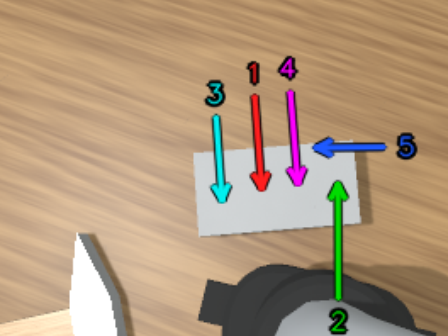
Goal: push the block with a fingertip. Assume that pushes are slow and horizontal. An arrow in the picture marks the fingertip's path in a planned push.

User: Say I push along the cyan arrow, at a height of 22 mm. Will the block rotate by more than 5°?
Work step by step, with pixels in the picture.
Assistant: The push goes from (216, 117) to (222, 199).
In the picture, it goes mostly down.
The center of mass is at (276, 189).
The push's line passes left of the center of mass.
Pushing down, left of the center of mass, turns it counterclockwise.
Answer: Yes.
